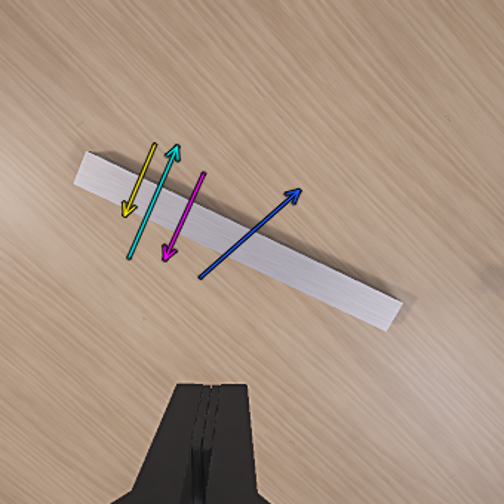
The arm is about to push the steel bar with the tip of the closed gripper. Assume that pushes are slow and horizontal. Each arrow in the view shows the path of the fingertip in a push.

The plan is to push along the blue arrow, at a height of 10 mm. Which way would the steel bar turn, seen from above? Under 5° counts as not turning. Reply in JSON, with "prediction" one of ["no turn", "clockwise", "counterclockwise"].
{"prediction": "clockwise"}
